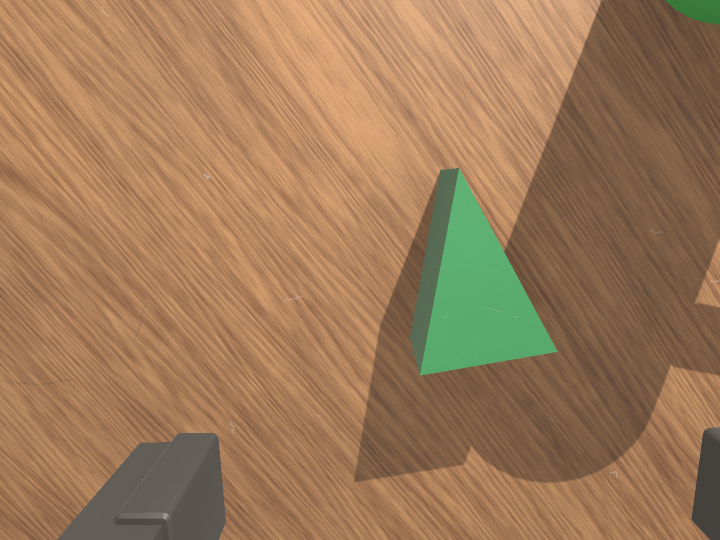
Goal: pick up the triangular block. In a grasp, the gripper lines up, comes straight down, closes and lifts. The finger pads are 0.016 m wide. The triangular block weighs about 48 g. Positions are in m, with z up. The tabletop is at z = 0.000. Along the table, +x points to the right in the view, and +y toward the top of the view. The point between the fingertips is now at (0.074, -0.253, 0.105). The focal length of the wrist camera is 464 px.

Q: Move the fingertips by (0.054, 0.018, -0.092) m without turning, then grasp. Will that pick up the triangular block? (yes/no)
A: no
